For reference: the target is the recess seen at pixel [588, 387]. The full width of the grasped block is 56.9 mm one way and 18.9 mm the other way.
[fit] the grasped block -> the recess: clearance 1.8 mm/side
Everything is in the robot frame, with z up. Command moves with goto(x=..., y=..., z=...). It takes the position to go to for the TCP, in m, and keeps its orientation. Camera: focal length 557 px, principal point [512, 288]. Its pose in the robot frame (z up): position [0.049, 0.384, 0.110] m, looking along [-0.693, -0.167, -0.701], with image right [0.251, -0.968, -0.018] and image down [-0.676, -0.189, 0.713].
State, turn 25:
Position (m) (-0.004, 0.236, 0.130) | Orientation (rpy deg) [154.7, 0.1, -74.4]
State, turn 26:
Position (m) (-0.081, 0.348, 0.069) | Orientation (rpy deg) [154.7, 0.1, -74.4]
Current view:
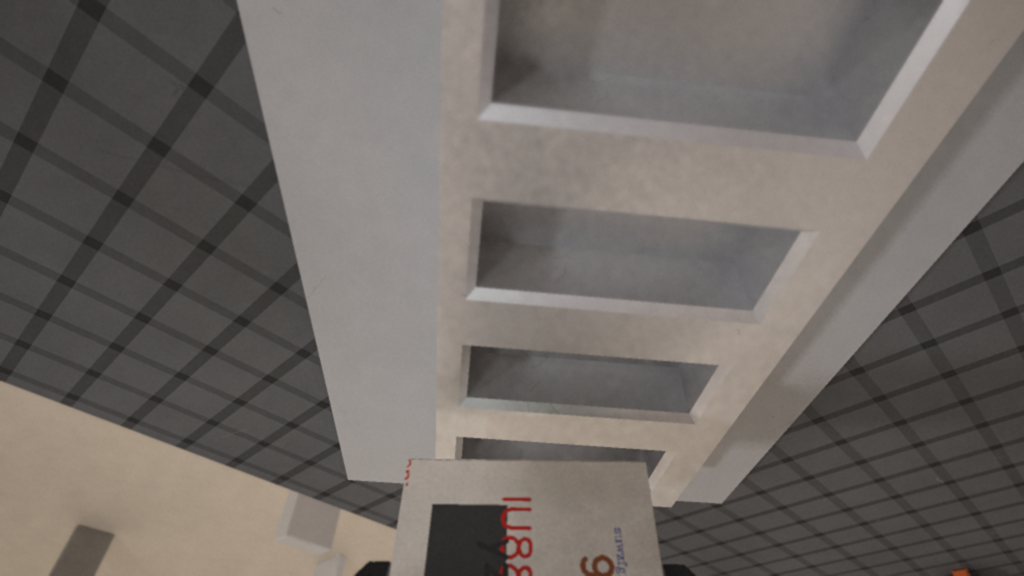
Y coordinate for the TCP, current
0.348 m
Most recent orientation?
[154.7, 0.1, -74.4]
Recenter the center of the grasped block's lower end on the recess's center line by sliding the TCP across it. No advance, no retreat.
goto(x=-0.062, y=0.337, z=0.069)
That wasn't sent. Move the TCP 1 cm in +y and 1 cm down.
goto(x=-0.081, y=0.358, z=0.059)
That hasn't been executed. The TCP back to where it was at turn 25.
goto(x=-0.004, y=0.236, z=0.130)
